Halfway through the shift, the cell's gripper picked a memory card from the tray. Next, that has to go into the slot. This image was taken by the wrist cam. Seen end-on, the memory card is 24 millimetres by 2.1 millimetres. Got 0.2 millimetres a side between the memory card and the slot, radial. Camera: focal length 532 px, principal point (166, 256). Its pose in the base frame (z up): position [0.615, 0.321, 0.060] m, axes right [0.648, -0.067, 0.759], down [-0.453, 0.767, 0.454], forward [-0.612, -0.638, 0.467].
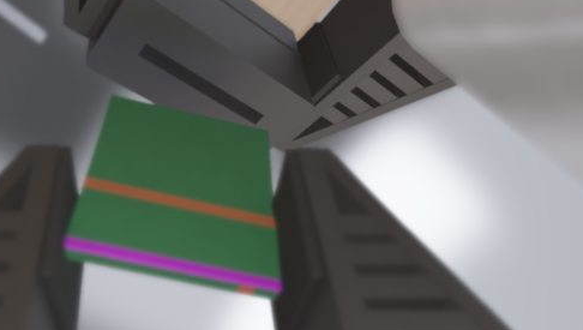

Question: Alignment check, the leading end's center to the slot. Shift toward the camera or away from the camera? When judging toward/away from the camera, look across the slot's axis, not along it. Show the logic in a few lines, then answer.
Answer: Leading end at (189, 118), slot at (204, 87)
Gap along the axis ≈ 9.9 mm
Pushed straight in, it lands at (187, 78)
Its miss has a component of 10.4 px toward the camera
Scale that way ≈ 5.24 px/mm
Offset = 10.4 / 5.24 = 2.0 mm
=> away
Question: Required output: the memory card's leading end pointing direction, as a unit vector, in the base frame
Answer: [-0.04, -1.00, 0.07]
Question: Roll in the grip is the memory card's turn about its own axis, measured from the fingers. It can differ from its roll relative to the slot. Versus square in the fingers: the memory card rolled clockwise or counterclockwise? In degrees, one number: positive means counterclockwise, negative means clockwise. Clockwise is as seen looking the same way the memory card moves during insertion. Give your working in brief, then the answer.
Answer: Across its leading end, its midline runs from (111, 100) to (266, 135)
Square in the fingers, that would run from (110, 112) to (269, 123)
So it's rolled about 10° clockwise
=> -10
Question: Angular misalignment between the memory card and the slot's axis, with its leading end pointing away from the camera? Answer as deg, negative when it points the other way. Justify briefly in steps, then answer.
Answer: If it were straight, the memory card would be seen about 39° from end-on
It's seen about 31° from end-on
Its rear end leans 39 - 31 = 8° toward the camera, so its leading end points away from the camera
=> +8
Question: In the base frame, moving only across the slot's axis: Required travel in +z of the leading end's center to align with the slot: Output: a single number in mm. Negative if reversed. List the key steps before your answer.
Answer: Move right ≈ 2.7 mm, along [0.72, -0.07, 0.69]
Move away from the camera ≈ 2.0 mm, along [-0.69, -0.07, 0.72]
z: 2.7 × 0.69 + 2.0 × 0.72 = 3.3 mm
=> +3.3
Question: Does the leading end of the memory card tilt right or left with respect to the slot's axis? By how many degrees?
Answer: right, 5 degrees
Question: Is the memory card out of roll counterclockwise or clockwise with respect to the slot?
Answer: counterclockwise
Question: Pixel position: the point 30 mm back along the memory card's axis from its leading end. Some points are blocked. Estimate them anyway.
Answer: (173, 261)
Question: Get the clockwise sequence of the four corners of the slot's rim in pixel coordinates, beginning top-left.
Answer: (146, 43), (264, 115), (255, 124), (137, 55)
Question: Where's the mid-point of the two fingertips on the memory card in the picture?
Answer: (176, 198)
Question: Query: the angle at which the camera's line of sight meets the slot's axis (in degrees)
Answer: 36 degrees
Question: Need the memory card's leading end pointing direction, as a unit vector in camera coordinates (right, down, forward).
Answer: [0.09, -0.71, 0.69]
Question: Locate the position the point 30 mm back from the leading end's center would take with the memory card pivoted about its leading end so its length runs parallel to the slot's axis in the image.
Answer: (197, 285)
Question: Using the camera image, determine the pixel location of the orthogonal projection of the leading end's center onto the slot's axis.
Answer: (207, 126)
